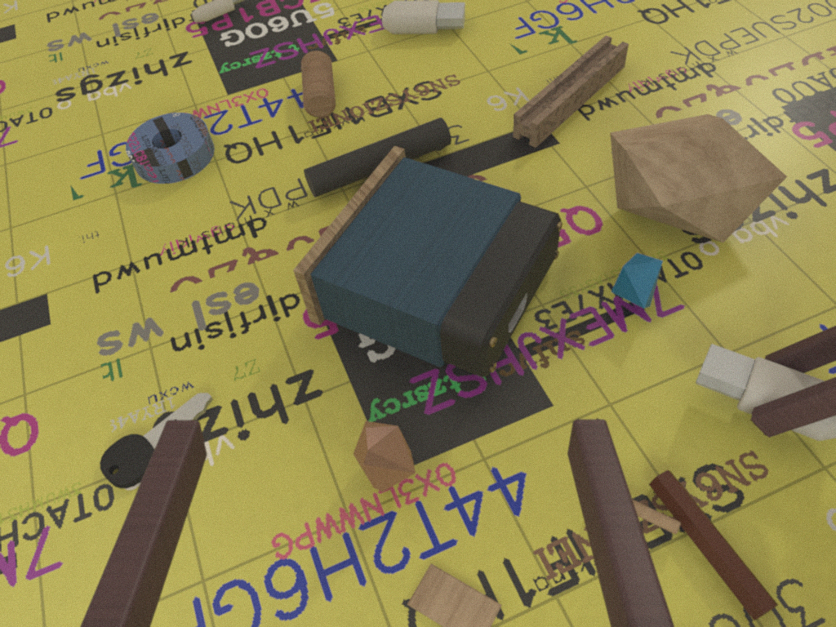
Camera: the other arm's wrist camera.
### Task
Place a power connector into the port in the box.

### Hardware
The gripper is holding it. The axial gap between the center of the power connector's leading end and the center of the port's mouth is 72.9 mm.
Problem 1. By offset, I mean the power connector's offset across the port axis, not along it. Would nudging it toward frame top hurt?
Yes

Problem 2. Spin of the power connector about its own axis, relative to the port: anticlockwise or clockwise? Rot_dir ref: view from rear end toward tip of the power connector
Clockwise

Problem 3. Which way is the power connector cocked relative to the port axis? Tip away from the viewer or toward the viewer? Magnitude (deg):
Away, 1.6°

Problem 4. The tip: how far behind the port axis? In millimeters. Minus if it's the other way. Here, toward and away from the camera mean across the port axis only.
2.0
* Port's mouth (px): (517, 314)
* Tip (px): (702, 365)
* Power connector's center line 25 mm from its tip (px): (771, 391)
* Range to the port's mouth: 29.4 cm
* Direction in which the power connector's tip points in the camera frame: [-0.86, -0.35, 0.37]
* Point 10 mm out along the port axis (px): (540, 323)
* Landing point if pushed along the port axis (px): (524, 300)
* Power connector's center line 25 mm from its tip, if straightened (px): (771, 390)
